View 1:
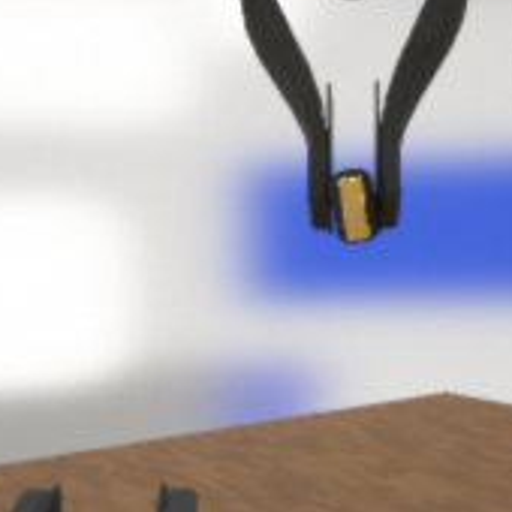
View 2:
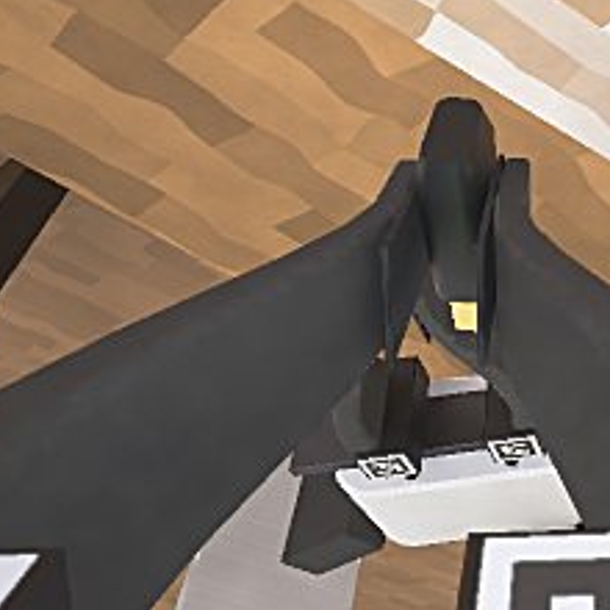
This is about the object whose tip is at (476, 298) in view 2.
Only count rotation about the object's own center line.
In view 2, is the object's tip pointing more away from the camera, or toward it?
Away
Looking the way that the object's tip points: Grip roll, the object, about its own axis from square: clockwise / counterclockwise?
Clockwise
